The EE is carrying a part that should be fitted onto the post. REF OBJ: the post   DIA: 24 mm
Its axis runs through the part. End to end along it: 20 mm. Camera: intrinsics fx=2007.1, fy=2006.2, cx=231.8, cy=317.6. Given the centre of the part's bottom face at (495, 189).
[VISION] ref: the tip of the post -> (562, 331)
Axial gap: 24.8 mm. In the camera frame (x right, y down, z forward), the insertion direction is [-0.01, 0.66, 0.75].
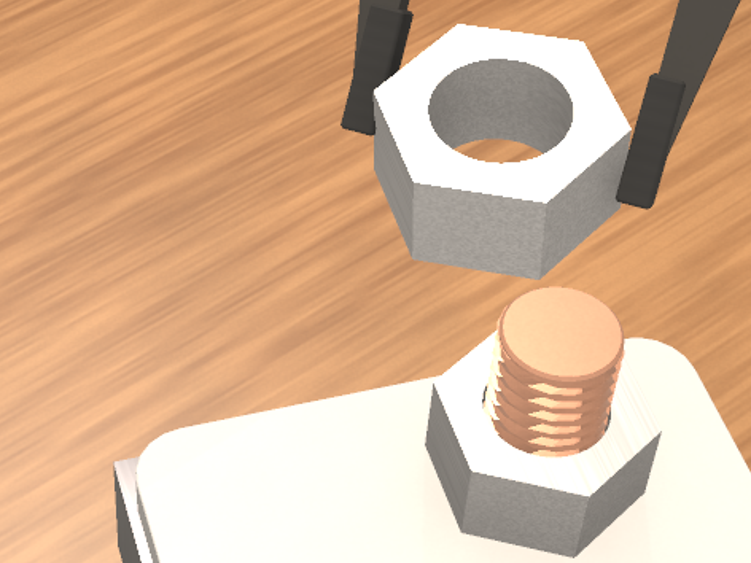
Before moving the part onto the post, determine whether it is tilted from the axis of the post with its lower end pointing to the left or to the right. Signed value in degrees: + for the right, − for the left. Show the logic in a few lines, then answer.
Lower end at (495, 189)
20 mm back along its center line: (500, 111)
If it were straight, that would be at (508, 107)
The difference has a component of 6.8 px to the left
At about 5.89 px/mm, that's 6.8 / 5.89 = 1.2 mm
Its rear end leans asin(1.2 / 20) = 3° that way, so its lower end points to the right
=> 3

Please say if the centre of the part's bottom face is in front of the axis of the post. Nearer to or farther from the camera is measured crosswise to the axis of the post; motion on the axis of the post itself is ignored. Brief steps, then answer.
Lower end at (495, 189), post at (562, 331)
Gap along the axis ≈ 24.8 mm
Pushed straight on, it lands at (481, 282)
Its miss has a component of 33.9 px away from the viewer
Scale that way ≈ 3.98 px/mm
Offset = 33.9 / 3.98 = 8.5 mm
=> No
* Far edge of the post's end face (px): (568, 288)
